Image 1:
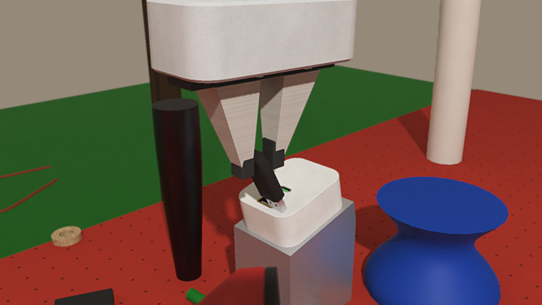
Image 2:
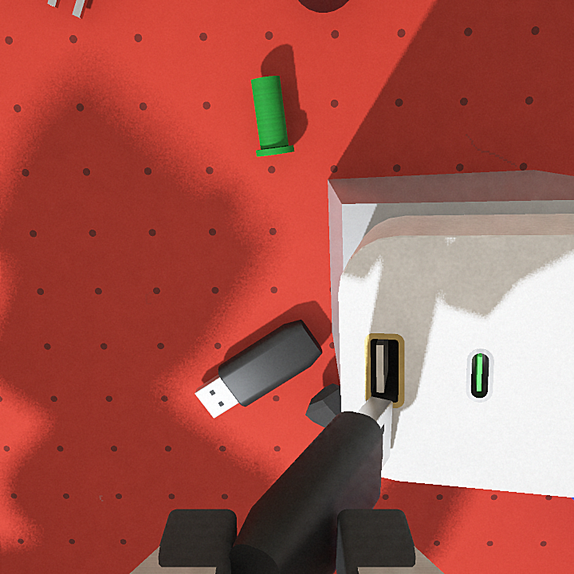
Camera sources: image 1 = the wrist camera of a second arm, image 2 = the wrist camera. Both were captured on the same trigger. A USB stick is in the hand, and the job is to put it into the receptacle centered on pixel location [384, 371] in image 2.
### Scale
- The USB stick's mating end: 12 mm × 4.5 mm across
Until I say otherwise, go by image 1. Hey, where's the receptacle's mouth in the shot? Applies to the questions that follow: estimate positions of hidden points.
(267, 202)
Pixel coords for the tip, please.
(278, 207)
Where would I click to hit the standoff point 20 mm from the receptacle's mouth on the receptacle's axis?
(261, 176)
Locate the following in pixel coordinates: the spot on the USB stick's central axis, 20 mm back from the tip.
(268, 185)
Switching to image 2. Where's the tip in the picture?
(380, 426)
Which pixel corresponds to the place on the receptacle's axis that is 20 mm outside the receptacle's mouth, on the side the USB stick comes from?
(374, 421)
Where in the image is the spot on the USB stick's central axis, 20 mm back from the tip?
(339, 481)
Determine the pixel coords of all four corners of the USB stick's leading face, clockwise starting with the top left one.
(370, 395), (393, 400), (390, 457), (368, 451)
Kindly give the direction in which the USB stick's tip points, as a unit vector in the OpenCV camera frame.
[0.47, -0.24, 0.85]
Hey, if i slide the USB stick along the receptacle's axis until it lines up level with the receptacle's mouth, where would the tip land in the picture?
(380, 425)
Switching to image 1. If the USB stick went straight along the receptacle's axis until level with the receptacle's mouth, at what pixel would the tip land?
(278, 208)
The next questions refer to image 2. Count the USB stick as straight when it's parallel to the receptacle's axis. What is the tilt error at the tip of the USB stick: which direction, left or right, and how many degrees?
Right, 14°
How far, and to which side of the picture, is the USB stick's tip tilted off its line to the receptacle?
14° to the right
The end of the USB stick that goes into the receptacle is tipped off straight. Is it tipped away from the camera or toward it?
toward
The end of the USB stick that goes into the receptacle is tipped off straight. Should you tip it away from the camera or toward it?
away
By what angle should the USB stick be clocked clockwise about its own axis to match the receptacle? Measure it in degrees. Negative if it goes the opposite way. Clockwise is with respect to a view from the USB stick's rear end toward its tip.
-3
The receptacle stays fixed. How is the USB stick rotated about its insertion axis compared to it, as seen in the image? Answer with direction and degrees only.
clockwise 3 degrees
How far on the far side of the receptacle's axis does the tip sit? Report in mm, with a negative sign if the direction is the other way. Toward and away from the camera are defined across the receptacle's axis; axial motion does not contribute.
11
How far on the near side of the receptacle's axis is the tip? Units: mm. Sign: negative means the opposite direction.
-11
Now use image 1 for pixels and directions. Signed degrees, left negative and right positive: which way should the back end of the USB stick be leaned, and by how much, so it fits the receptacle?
+11°
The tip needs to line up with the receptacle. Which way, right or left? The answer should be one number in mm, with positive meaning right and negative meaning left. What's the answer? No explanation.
-6
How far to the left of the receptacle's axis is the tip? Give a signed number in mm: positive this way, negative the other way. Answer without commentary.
-6
